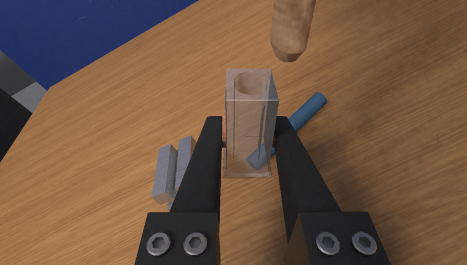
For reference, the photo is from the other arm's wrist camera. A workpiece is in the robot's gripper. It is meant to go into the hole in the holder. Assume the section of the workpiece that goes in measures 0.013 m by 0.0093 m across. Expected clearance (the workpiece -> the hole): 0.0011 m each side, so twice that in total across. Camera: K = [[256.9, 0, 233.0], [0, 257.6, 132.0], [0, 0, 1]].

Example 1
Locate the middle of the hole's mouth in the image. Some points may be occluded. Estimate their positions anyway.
(250, 82)

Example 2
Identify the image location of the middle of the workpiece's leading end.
(285, 56)

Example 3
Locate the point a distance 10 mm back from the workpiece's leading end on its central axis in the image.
(290, 23)

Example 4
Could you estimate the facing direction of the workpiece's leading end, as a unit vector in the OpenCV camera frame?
[-0.01, 0.75, 0.67]

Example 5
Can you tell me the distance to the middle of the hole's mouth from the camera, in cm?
9.2 cm

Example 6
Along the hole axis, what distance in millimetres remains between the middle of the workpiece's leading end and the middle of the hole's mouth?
11 mm

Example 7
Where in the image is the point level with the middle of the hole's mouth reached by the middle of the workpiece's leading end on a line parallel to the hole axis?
(281, 86)

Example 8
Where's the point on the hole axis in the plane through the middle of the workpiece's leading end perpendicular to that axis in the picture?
(252, 53)

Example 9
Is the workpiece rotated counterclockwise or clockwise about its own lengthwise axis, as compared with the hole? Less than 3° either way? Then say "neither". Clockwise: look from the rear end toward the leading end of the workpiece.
counterclockwise

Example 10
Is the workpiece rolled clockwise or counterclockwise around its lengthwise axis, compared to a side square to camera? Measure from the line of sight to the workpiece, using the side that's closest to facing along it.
counterclockwise

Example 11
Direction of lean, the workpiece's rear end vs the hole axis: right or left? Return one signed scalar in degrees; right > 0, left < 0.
0

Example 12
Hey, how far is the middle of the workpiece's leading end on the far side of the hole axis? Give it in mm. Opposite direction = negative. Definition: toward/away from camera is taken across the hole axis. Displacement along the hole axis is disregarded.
-1
